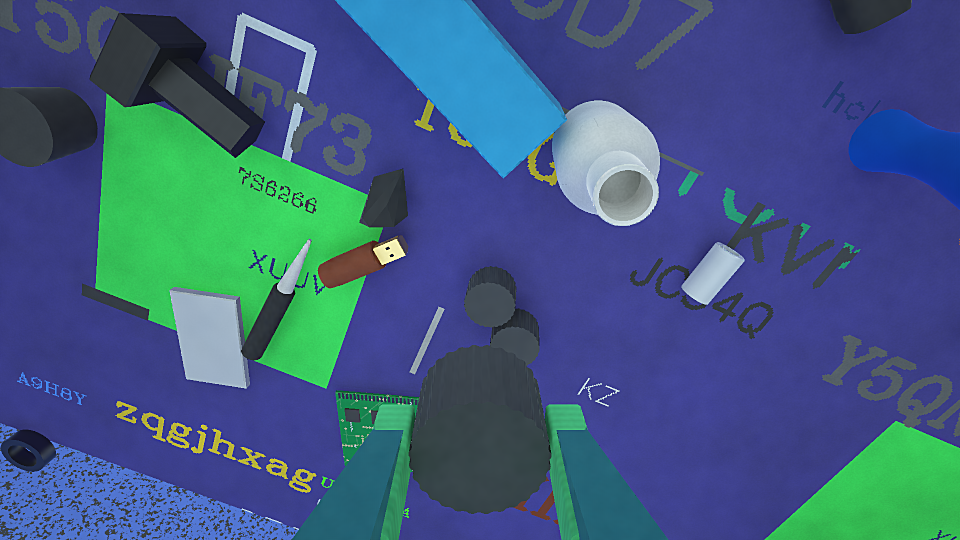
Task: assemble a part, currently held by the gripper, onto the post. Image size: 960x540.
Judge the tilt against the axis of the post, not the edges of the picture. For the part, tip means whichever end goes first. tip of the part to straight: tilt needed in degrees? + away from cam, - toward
-2.7°

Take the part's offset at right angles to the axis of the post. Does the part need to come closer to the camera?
Yes.

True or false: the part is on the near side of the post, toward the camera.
False

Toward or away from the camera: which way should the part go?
Toward the camera

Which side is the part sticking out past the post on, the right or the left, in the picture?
left

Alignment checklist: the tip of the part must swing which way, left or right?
right

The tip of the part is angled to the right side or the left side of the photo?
It is angled to the left side.

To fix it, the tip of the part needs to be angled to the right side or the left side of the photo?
It needs to be angled to the right side.
